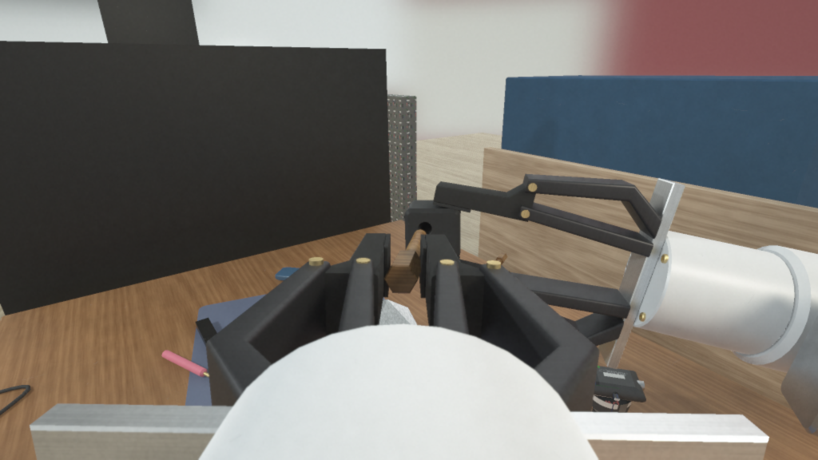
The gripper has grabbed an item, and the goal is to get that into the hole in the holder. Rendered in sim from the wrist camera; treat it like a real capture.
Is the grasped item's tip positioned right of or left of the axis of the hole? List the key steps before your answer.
Tip at (420, 235), hole at (425, 228)
Gap along the axis ≈ 15.4 mm
Pushed straight in, it lands at (422, 229)
Its miss has a component of 2.2 px left
Scale that way ≈ 1.72 px/mm
Offset = 2.2 / 1.72 = 1.3 mm
Answer: left
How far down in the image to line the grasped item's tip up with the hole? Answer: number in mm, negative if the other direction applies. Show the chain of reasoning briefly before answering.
Tip at (420, 235), hole at (425, 228)
Gap along the axis ≈ 15.4 mm
Pushed straight in, it lands at (422, 229)
Its miss has a component of 0.2 px down in the image
Scale that way ≈ 1.67 px/mm
Offset = 0.2 / 1.67 = 0.1 mm
Answer: -0.1
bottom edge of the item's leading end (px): (420, 241)
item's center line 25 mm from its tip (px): (414, 248)
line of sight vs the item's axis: 16°
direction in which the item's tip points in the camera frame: [0.14, -0.24, 0.96]
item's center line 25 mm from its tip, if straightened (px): (415, 248)
